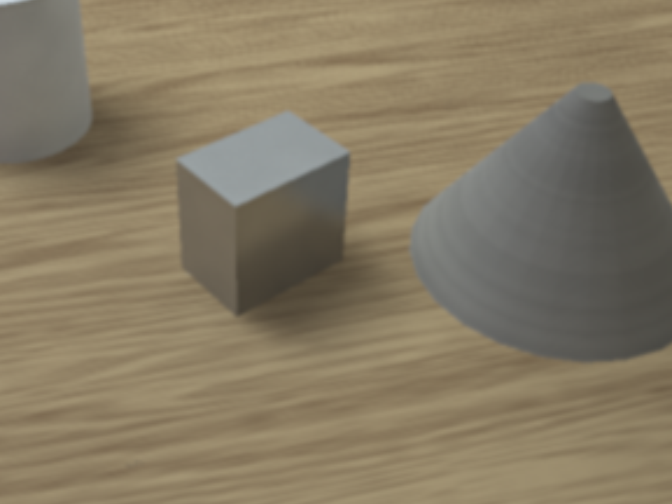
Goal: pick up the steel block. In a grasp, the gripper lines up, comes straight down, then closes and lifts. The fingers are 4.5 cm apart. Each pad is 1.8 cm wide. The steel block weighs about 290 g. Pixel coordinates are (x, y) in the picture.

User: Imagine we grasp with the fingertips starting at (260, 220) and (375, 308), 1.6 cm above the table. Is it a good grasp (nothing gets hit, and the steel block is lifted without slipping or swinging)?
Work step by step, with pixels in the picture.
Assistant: Way in: a finger hits the steel block at (220, 162).
Answer: No
